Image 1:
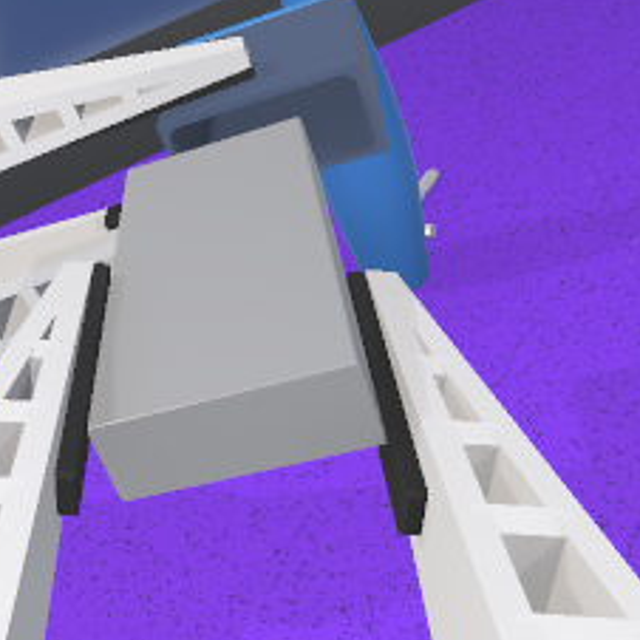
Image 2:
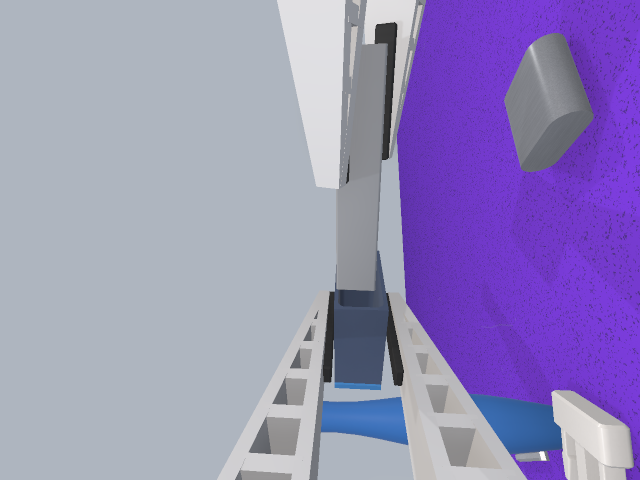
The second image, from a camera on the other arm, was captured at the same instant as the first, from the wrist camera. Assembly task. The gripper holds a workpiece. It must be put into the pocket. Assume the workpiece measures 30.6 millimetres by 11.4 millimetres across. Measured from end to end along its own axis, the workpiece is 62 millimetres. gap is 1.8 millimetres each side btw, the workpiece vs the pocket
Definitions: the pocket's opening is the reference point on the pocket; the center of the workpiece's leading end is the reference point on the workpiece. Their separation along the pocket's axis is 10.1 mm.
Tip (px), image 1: (222, 172)
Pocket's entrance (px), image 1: (270, 138)
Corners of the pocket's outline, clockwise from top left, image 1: (165, 131), (352, 71), (379, 146), (196, 199)
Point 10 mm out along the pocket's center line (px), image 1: (269, 166)
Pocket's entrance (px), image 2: (359, 275)
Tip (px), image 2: (356, 265)
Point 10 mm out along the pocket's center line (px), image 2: (360, 253)
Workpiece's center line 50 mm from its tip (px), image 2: (360, 105)
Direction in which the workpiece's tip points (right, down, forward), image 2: [0.03, 0.91, 0.41]
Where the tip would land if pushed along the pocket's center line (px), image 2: (355, 289)
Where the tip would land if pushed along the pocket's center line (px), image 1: (225, 144)
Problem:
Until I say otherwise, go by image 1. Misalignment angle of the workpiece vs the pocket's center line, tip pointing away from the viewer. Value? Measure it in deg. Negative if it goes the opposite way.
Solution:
+3
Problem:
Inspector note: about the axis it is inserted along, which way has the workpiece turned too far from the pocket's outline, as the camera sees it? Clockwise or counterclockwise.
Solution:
clockwise
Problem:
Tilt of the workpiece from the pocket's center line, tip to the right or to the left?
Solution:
Left
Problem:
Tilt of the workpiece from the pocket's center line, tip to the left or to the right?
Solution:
Left
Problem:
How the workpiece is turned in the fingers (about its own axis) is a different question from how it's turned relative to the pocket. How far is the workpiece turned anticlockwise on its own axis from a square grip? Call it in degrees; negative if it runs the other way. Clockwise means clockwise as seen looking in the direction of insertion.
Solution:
+21
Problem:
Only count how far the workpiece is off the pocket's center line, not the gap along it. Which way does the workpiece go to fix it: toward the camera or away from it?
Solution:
Toward the camera, 2 mm.
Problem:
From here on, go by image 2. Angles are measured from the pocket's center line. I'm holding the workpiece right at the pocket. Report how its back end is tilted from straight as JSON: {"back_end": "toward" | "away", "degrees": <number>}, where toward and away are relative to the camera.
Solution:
{"back_end": "away", "degrees": 6}
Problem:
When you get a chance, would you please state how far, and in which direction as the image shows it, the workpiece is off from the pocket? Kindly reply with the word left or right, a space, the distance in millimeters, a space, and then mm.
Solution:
left 1 mm
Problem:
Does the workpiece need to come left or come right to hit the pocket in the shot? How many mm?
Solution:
Right, 1 mm
